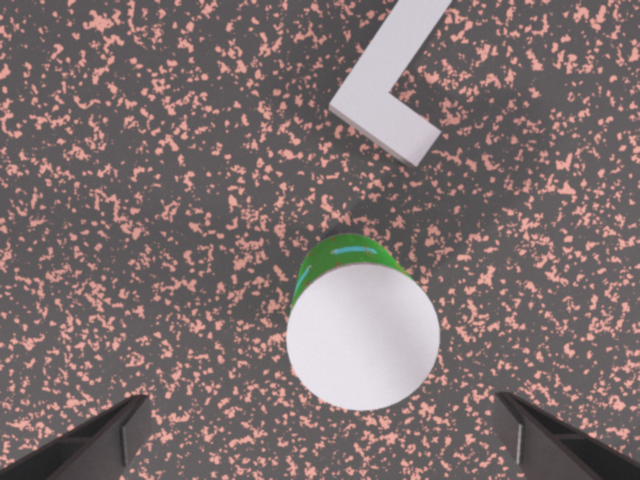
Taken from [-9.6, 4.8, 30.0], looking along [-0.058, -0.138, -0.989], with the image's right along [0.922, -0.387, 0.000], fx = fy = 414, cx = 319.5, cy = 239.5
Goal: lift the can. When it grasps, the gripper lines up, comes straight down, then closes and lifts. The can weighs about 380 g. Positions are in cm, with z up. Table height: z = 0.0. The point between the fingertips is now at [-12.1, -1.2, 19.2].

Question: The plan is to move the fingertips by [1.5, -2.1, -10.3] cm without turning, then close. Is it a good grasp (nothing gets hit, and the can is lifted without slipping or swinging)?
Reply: Yes.

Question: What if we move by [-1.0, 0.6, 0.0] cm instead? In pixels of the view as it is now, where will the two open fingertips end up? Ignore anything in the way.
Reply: [108, 406] and [450, 403]

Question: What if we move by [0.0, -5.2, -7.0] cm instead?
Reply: [260, 422] and [467, 420]

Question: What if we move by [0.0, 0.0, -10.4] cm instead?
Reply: [230, 301] and [411, 300]

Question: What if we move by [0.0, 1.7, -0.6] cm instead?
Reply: [134, 351] and [464, 349]

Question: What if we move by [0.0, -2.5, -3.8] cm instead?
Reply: [221, 412] and [473, 411]
